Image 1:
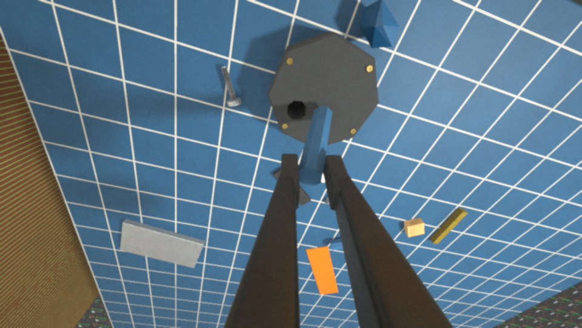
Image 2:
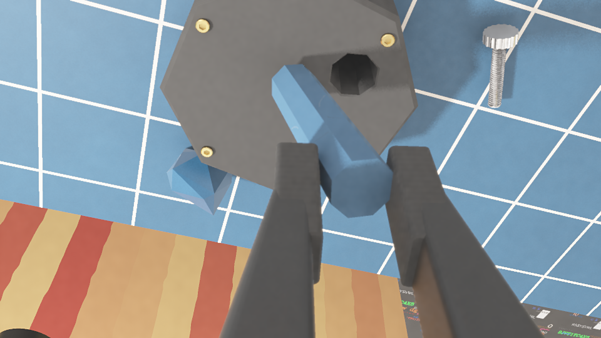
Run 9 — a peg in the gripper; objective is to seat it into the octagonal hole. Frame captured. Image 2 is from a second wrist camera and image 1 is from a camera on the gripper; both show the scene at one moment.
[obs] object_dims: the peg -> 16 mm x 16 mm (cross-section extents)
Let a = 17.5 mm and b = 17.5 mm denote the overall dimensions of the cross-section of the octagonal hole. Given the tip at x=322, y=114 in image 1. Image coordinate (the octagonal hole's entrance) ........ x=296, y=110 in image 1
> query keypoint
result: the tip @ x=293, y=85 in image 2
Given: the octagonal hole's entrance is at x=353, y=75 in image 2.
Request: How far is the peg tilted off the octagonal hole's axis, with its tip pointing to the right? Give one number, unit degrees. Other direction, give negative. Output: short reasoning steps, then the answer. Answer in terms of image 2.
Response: Tip at x=293, y=85
50 mm back along its center line: x=330, y=141
If it were straight, that would be at x=291, y=171
The difference has a component of 41.4 px to the right
At about 3.41 px/mm, that's 41.4 / 3.41 = 12.1 mm
Its back end leans asin(12.1 / 50) = 14° that way, so its tip points to the left
Answer: -14
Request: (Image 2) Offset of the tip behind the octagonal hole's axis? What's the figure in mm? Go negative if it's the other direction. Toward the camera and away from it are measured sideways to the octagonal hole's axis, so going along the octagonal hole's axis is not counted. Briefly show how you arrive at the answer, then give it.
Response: Image 2: tip at x=293, y=85, octagonal hole at x=353, y=75
Image 1: tip at x=322, y=114, octagonal hole at x=296, y=110
Let g be the gap along the axis, d the offset away from image 2's camera, and s the offset to the right in image 2
s ≈ -22.9 mm
In image 2 it looks -0.3 mm out along the axis: 0.49 g + 0.86 d + 0.1 s = -0.3
In image 1 it looks 5.8 mm out along the axis: 0.32 g - 0.95 d - 0.02 s = 5.8
Solving: g = 8.8 mm, d = -2.7 mm
Answer: -2.7
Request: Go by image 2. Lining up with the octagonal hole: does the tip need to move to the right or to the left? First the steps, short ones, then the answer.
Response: Tip at x=293, y=85, octagonal hole at x=353, y=75
Gap along the axis ≈ 8.6 mm
Pushed straight in, it lands at x=293, y=74
Its miss has a component of 60.1 px to the left
Scale that way ≈ 2.62 px/mm
Offset = 60.1 / 2.62 = 22.9 mm
Answer: right
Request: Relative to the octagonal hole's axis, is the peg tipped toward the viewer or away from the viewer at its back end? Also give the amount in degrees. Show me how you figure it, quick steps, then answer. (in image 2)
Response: Tip at x=293, y=85
50 mm back along its center line: x=330, y=141
If it were straight, that would be at x=291, y=171
The difference has a component of 22.4 px toward the viewer
At about 2.7 px/mm, that's 22.4 / 2.7 = 8.3 mm
Its back end leans asin(8.3 / 50) = 10° that way, so its tip points away from the viewer
Answer: 10° toward
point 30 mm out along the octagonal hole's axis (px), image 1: x=298, y=122
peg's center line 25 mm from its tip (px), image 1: x=319, y=130
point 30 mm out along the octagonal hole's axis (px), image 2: x=360, y=119
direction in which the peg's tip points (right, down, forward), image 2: [-0.23, -0.46, 0.86]
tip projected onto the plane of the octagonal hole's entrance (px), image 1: x=321, y=111
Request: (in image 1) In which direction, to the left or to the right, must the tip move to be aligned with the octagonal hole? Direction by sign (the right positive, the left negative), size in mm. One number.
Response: -22.0
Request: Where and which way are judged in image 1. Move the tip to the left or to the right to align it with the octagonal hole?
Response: left
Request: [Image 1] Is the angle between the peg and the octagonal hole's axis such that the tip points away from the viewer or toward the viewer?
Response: toward
